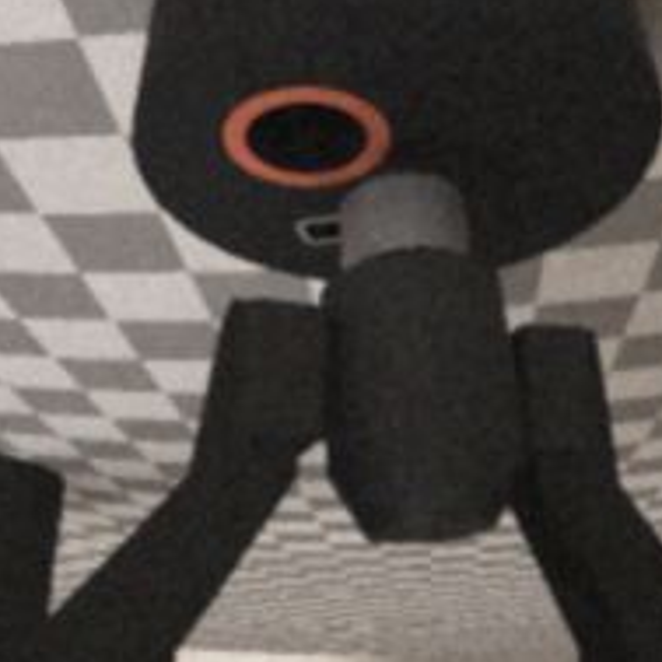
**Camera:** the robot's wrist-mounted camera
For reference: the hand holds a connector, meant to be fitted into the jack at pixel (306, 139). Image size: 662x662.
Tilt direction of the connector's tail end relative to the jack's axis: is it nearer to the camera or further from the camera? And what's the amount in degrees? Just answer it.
Further, 1 degree
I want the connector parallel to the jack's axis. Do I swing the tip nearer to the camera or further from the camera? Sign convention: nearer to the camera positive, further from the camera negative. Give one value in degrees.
-1
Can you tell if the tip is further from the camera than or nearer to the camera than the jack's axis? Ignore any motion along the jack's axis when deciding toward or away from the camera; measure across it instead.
Further
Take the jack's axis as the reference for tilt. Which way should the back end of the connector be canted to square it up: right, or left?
It should be canted left.
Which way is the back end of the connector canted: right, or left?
It's canted right.
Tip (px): (398, 192)
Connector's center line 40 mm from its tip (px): (430, 513)
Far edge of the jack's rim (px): (309, 174)
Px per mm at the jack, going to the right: 7.9
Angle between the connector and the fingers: 7 degrees
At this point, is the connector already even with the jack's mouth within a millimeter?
No
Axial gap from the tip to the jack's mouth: 7 mm
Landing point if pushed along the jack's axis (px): (396, 149)
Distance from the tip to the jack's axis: 12 mm
